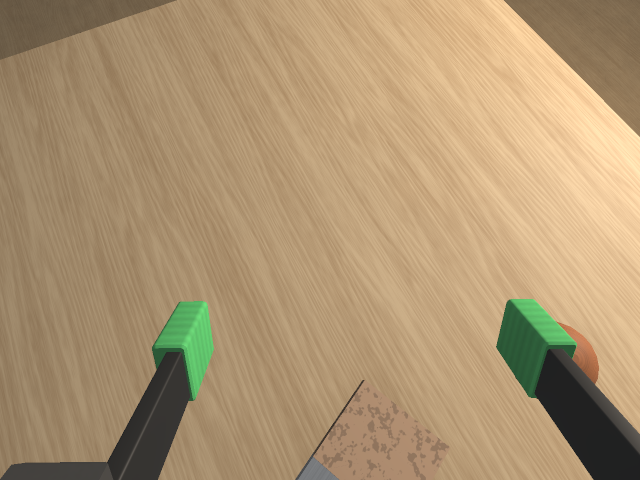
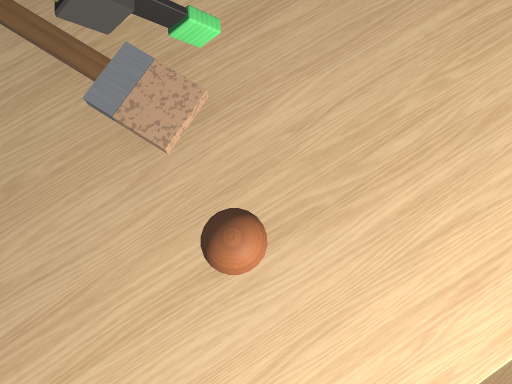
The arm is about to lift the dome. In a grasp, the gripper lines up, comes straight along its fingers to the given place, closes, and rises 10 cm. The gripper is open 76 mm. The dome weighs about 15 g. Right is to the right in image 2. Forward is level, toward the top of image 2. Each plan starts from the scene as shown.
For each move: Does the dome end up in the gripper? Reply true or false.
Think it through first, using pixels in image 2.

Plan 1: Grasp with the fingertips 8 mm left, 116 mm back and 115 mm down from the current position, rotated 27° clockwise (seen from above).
Open fingertips: (184, 284) and (228, 179)
Their height above the table: 10 mm
Way in: clear.
The fingers overlap it by 3 mm from their tips.
They meet a corner or a slope.
That's too steep for friction to hold.
Answer: false

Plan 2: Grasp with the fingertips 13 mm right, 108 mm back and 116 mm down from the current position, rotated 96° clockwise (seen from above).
Open fingertips: (182, 217) and (295, 219)
Their height above the table: 9 mm
Way in: clear.
The fingers overlap it by 6 mm from their tips.
They meet a corner or a slope.
That's too steep for friction to hold.
Answer: false
